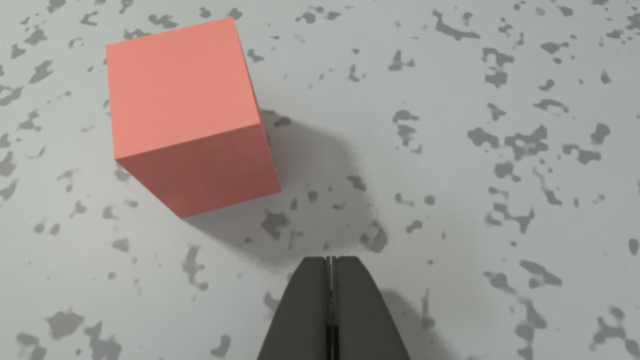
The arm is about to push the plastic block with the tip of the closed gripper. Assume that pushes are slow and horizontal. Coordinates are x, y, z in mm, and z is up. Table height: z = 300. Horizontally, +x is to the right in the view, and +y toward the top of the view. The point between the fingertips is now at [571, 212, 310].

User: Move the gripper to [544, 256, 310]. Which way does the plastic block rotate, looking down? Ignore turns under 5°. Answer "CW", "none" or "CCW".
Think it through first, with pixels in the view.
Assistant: The push goes from [331, 277] to [246, 137].
In the view, it goes mostly up.
The center of mass is at [204, 127]. Projected to the push's height, it's at [214, 146].
The push's line passes right of the center of mass.
Pushing up, right of the center of mass, turns it counterclockwise.
Answer: CCW

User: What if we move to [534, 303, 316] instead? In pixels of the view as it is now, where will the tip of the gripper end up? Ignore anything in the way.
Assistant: [223, 14]
